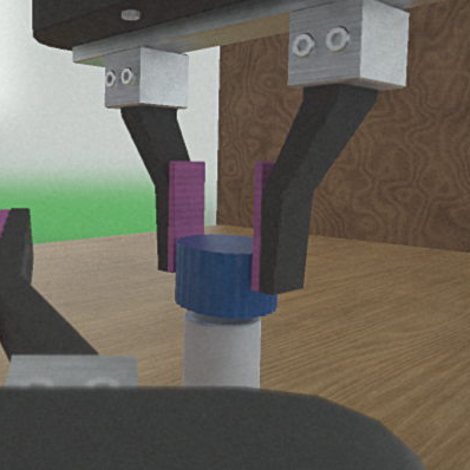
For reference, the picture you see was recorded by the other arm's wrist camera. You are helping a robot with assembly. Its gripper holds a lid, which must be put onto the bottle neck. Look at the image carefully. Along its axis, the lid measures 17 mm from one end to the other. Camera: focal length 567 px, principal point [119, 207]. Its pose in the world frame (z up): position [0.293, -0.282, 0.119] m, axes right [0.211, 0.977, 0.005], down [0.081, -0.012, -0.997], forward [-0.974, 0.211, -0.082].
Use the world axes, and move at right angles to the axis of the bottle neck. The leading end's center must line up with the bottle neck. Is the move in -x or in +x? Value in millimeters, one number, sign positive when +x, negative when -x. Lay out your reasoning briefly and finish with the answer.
Move right ≈ -0.8 mm, along [0.39, 0.92, 0.00]
Move away from the camera ≈ 3.5 mm, along [-0.92, 0.39, 0.00]
x: -0.8 × 0.39 + 3.5 × -0.92 = -3.5 mm
Answer: -3.5

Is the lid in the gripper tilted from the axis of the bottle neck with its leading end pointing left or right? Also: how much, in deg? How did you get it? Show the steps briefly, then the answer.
Leading end at [224, 302]
10 mm back along its center line: [226, 267]
If it were straight, that would be at [225, 267]
The difference has a component of 1.1 px right
At about 3.65 px/mm, that's 1.1 / 3.65 = 0.3 mm
Its rear end leans asin(0.3 / 10) = 2° that way, so its leading end points left
Answer: left, 2 deg

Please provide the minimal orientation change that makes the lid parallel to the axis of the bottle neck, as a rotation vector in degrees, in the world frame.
[1, -3, 0]

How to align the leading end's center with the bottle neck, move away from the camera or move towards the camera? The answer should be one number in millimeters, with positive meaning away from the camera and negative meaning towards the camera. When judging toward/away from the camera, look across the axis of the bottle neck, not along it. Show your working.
Leading end at [224, 302], bottle neck at [222, 315]
Gap along the axis ≈ 4.8 mm
Pushed straight on, it lands at [224, 319]
Its miss has a component of 3.3 px towards the camera
Scale that way ≈ 0.94 px/mm
Offset = 3.3 / 0.94 = 3.5 mm
Answer: 3.5

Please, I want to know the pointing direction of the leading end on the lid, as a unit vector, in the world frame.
[-0.05, -0.01, -1.00]
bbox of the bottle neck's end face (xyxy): [185, 306, 259, 326]
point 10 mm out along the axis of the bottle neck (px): [222, 281]
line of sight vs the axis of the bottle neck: 75 deg
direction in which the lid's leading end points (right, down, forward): [-0.03, 0.99, 0.13]
